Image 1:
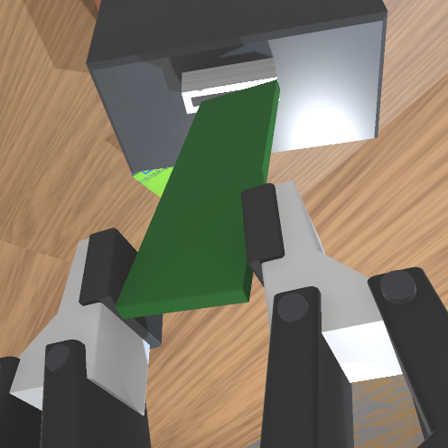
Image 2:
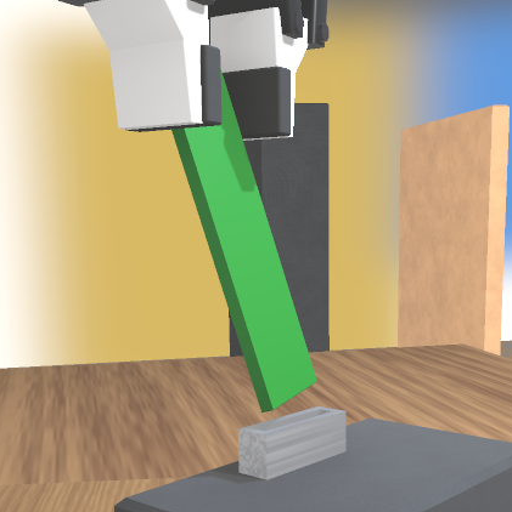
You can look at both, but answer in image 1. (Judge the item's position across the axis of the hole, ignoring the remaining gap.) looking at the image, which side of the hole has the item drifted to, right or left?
right
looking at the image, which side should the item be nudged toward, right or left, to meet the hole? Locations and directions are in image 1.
left
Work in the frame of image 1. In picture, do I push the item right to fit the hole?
No
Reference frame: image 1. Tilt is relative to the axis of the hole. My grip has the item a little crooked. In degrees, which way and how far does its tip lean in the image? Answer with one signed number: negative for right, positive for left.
-10°
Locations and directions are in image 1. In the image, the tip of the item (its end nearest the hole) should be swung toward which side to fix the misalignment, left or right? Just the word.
left
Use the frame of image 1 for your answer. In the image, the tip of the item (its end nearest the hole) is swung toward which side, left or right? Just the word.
right
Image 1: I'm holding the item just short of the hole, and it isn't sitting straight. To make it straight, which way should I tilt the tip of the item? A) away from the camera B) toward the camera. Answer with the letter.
B
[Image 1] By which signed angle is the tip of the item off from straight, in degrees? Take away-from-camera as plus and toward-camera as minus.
+14°
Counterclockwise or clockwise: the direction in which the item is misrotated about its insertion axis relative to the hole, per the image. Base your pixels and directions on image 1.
counterclockwise
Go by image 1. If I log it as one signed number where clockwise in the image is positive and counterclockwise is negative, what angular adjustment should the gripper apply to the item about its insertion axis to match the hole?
13°
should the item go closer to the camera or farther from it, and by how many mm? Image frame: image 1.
farther from the camera, 4 mm
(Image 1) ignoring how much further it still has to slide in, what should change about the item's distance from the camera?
make it farther
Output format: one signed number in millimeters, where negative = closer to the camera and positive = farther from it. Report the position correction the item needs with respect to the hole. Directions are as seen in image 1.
4
